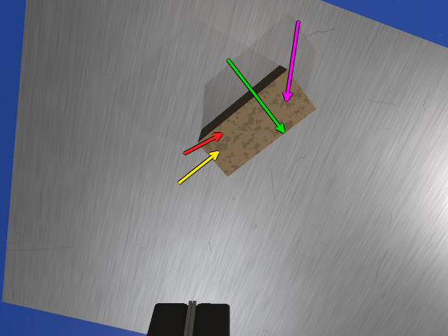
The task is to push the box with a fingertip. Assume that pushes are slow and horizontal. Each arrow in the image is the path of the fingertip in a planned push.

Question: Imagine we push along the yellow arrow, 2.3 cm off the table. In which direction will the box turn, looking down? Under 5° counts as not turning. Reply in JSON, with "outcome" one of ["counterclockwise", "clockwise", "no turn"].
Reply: {"outcome": "no turn"}

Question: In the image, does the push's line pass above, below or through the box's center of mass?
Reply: Through it

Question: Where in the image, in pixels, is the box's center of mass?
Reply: (253, 120)
